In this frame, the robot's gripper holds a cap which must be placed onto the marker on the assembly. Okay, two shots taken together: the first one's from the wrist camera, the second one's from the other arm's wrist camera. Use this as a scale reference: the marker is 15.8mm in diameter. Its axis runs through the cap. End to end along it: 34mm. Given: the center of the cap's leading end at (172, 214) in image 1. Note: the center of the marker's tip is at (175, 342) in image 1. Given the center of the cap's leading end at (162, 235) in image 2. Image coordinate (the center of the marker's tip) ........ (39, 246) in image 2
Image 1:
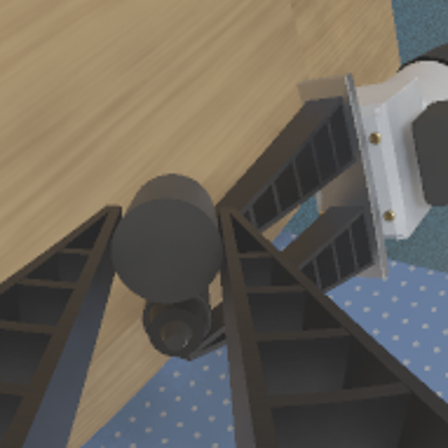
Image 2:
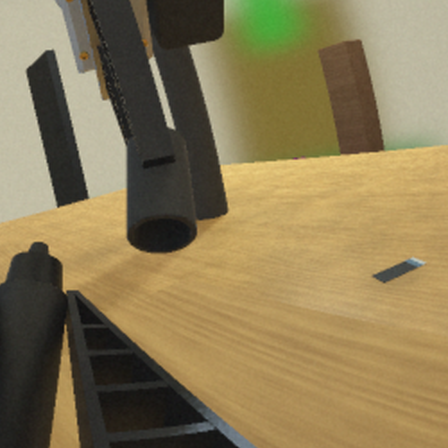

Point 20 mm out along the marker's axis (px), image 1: (172, 379)
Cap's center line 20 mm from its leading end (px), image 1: (169, 234)
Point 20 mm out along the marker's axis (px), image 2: (48, 191)
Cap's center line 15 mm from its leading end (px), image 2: (159, 193)
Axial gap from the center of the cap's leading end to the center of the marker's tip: 2.0 mm
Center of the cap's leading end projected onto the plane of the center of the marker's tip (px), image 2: (162, 242)
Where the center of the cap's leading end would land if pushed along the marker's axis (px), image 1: (172, 213)

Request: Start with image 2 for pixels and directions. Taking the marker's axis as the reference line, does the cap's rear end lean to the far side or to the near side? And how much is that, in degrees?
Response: 0°

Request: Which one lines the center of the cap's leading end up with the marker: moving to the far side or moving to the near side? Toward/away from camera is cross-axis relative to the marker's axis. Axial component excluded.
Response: Far side

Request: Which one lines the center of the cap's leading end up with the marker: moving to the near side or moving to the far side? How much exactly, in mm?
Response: 4.9 mm to the far side

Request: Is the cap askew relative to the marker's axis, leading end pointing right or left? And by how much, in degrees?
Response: 0°
